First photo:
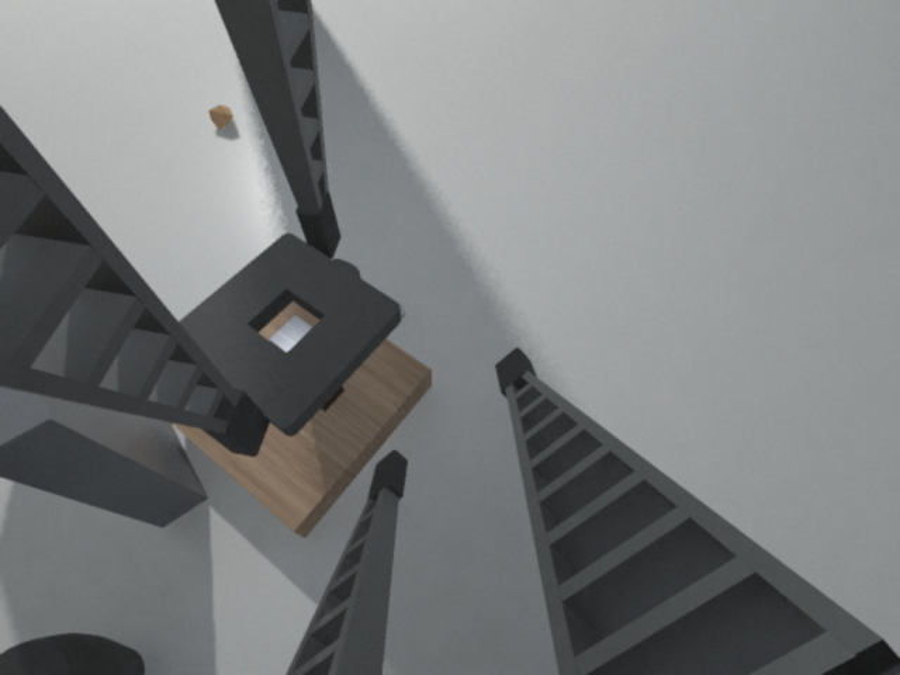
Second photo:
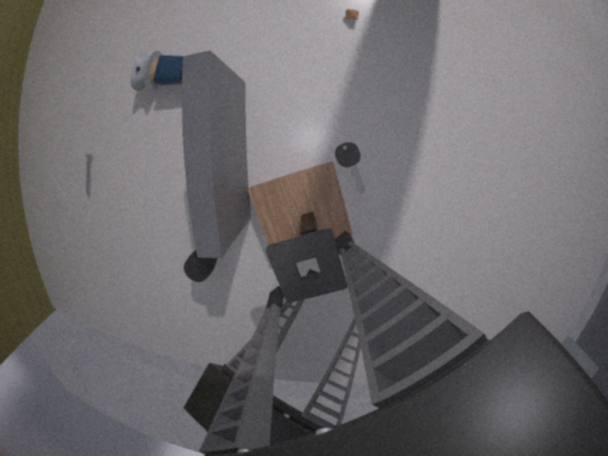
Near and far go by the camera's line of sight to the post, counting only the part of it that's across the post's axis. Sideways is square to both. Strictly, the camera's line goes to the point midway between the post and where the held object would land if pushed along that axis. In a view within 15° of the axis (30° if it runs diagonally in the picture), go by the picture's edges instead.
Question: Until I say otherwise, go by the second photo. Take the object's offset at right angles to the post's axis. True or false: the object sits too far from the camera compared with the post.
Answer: True

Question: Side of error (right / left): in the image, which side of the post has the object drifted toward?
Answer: Left

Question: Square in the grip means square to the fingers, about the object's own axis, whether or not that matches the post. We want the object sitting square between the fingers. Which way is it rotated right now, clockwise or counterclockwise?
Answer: Right now it's rotated clockwise, by 26°.
